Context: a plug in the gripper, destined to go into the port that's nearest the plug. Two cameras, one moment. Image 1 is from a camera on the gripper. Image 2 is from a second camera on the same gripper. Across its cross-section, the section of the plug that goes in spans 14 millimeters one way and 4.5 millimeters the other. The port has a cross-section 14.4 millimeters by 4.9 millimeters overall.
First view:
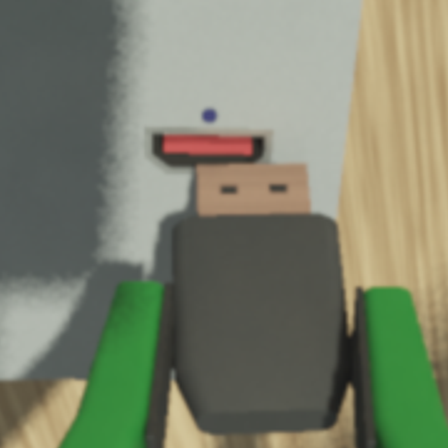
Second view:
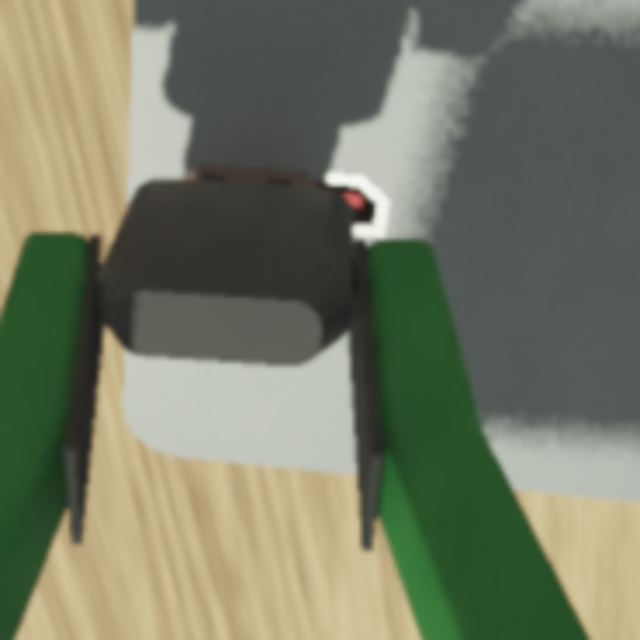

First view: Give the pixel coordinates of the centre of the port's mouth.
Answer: (208, 151)
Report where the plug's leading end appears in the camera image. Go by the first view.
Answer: (251, 174)
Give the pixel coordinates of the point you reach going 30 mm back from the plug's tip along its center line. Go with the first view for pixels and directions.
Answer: (264, 375)
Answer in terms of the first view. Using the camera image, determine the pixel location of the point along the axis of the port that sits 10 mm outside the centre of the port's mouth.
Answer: (209, 194)
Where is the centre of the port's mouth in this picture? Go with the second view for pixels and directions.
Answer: (304, 200)
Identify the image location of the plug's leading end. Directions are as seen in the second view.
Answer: (248, 189)
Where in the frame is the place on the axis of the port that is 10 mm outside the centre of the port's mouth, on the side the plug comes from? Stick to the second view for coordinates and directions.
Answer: (300, 262)
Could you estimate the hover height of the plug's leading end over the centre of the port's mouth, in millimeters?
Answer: 2 mm
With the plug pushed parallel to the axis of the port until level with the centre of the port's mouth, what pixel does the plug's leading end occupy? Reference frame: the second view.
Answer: (250, 177)
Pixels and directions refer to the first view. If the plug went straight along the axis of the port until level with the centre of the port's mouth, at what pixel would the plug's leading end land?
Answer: (250, 166)
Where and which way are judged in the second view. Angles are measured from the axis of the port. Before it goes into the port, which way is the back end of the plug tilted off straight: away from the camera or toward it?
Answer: The back end is tilted 18° toward the camera.
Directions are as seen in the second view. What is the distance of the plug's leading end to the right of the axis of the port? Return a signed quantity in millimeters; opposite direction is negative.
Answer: -6
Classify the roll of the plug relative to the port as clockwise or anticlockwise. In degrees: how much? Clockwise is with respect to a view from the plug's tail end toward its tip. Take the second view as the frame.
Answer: anticlockwise, 2 deg
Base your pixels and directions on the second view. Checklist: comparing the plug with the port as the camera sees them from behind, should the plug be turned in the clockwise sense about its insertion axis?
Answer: Yes
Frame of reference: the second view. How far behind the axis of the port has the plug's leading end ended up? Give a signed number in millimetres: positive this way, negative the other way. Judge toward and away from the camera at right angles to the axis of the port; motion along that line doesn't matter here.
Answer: -2
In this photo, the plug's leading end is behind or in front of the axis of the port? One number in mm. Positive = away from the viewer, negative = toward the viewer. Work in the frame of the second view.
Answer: -2
